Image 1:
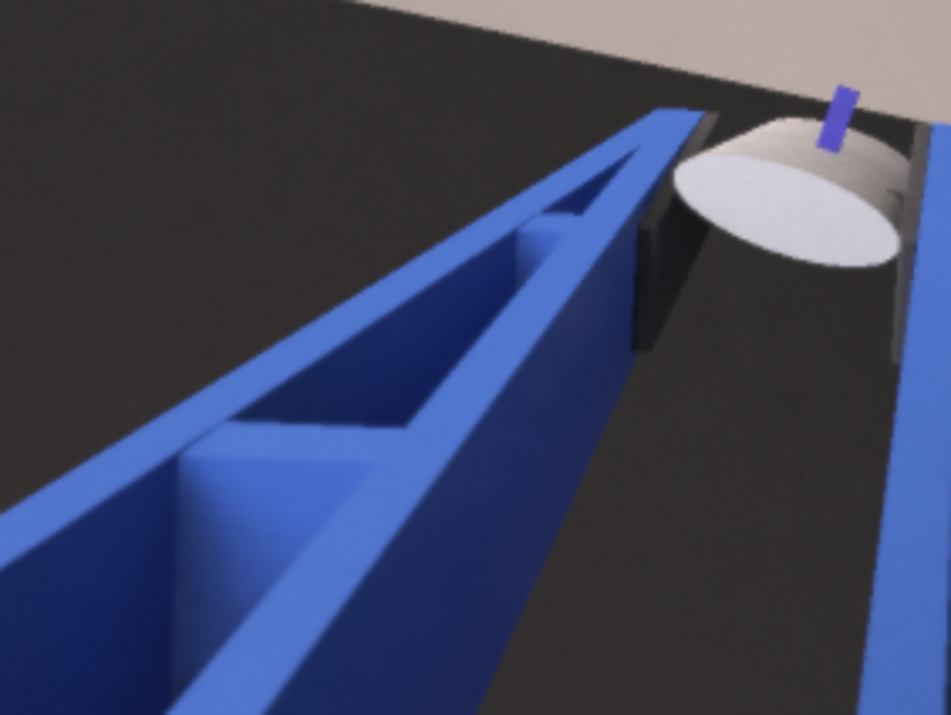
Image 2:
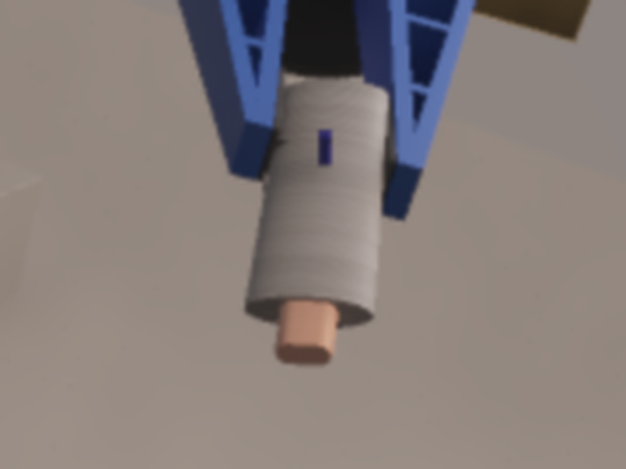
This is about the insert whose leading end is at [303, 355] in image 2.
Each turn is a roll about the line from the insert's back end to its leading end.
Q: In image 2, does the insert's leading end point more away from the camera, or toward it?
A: toward
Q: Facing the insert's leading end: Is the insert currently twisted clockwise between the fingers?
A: no
